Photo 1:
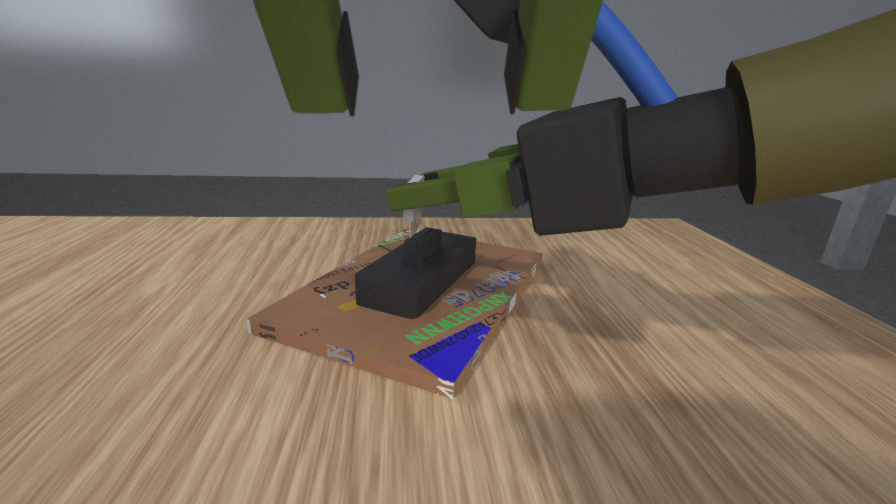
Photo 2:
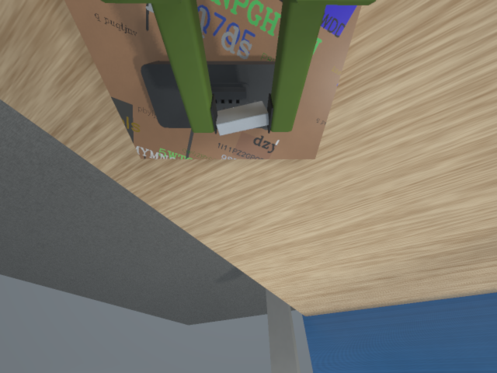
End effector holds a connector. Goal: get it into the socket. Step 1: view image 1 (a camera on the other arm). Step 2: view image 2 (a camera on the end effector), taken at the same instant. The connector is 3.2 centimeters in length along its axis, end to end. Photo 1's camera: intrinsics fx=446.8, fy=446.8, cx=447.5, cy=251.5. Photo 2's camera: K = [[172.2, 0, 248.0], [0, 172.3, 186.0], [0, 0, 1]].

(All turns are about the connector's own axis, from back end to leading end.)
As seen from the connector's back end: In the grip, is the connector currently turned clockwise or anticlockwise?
Anticlockwise
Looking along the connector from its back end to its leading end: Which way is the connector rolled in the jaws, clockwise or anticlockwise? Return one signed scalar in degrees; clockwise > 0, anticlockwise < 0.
-11
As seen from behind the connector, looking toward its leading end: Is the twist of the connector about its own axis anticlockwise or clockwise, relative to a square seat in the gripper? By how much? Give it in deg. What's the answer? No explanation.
Anticlockwise, 11 deg
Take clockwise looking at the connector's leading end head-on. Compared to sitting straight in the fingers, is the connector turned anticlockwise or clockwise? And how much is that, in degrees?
Clockwise, 11 deg
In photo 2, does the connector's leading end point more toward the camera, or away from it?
Away
